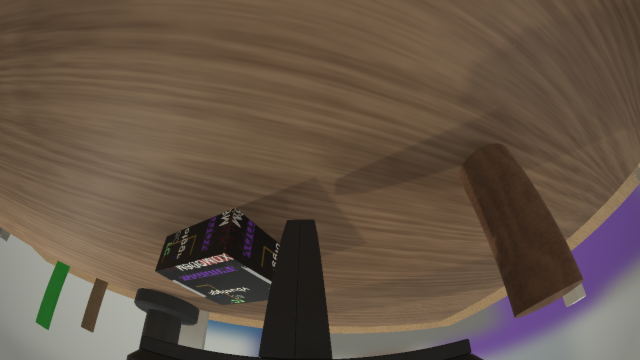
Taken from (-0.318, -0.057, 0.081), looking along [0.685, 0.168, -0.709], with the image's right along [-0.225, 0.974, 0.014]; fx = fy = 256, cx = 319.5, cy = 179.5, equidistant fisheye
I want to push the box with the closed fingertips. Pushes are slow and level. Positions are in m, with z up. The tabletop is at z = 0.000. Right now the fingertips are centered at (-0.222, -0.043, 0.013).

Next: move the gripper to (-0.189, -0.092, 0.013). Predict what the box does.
It slides, and turns counterclockwise by about 30° (seen from above).
